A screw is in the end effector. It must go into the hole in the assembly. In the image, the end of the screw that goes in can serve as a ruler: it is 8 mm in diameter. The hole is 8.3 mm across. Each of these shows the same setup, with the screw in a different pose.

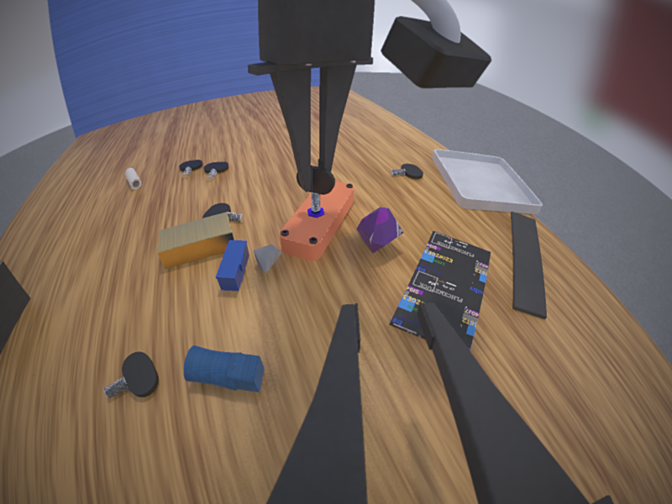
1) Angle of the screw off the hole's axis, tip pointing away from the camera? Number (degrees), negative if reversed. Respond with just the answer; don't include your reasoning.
0
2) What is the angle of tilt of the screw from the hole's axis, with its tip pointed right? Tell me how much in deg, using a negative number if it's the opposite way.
0
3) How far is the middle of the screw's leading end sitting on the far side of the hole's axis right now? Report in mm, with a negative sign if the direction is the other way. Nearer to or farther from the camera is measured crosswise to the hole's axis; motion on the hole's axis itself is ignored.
0.0
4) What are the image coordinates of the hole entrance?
[315, 210]
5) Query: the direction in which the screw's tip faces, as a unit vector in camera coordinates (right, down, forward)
[-0.04, 0.74, 0.67]

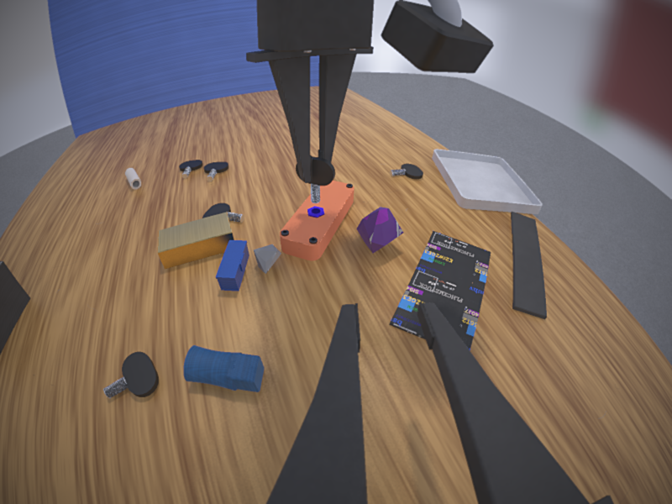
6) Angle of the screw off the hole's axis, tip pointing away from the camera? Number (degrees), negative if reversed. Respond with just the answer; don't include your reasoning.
0
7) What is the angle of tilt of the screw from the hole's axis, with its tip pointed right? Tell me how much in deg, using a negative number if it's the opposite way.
0
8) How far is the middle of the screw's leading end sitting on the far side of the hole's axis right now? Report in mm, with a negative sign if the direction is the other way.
-0.1
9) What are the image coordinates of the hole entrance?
[315, 210]
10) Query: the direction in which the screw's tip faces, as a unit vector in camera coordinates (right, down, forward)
[-0.03, 0.74, 0.67]
